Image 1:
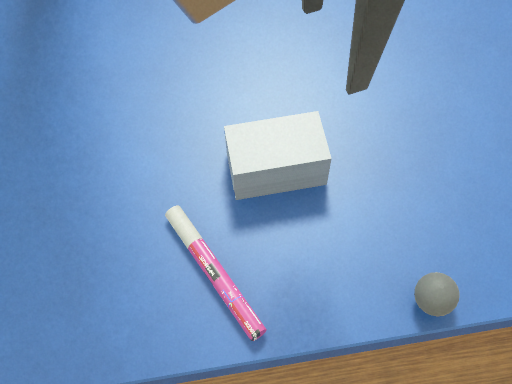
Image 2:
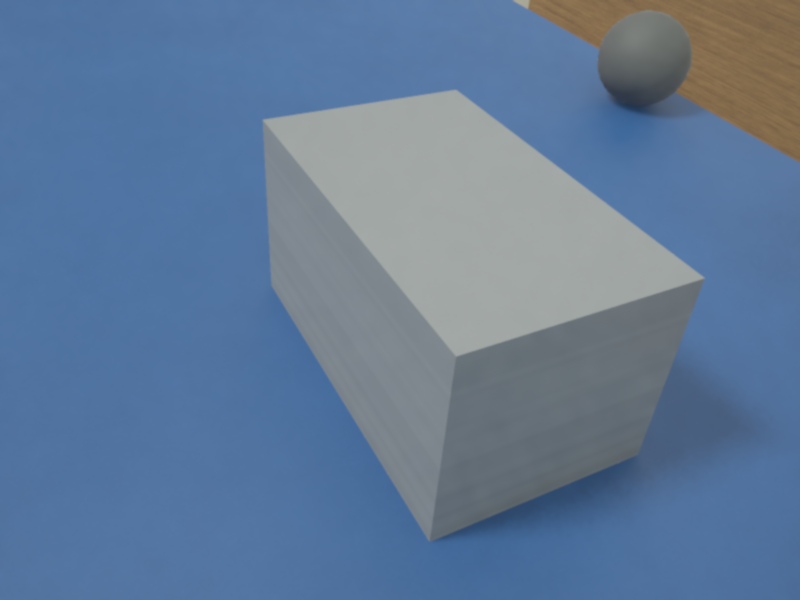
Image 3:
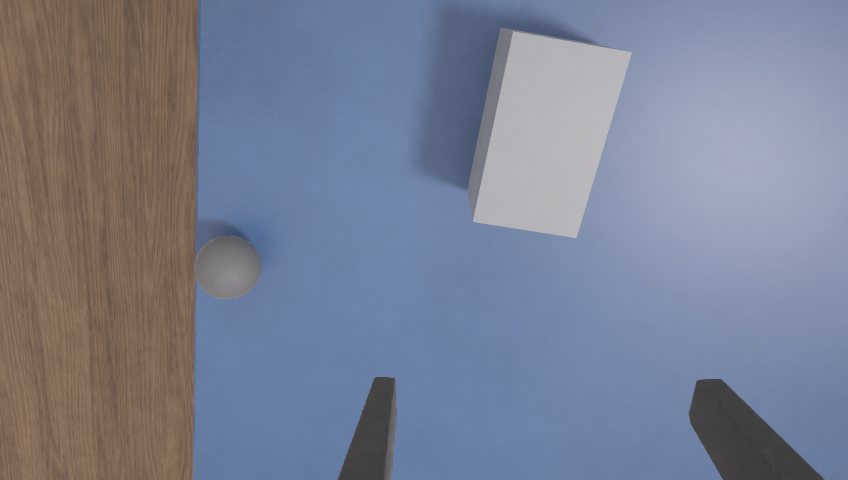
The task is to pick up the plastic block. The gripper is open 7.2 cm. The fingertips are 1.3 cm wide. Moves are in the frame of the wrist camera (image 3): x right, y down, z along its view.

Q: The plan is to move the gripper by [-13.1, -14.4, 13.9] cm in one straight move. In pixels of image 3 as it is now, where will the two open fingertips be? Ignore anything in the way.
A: [148, 30] and [291, 29]

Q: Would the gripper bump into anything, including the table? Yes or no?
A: No

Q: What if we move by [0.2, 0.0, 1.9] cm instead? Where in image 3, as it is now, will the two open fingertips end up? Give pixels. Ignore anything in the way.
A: [407, 376] and [666, 378]

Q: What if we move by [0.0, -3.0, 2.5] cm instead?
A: [400, 268] and [649, 269]
